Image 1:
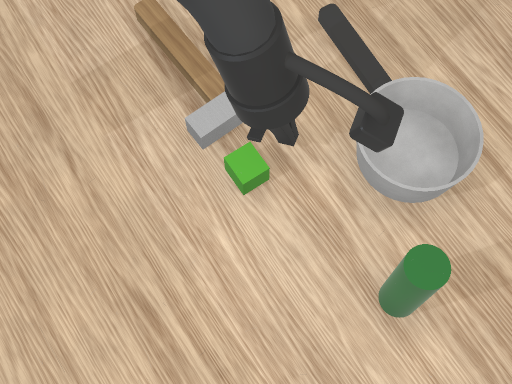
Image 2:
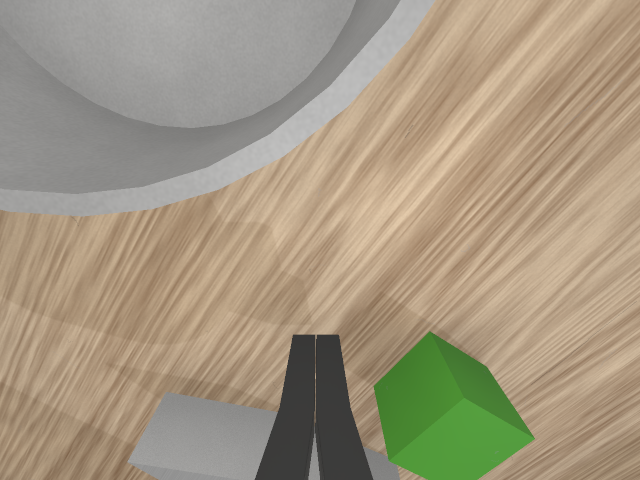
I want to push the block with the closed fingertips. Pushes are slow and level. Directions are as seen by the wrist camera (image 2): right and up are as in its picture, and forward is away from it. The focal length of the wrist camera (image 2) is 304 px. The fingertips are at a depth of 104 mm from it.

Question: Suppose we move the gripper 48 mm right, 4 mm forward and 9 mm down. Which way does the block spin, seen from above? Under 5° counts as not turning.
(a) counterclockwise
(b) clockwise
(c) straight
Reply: b
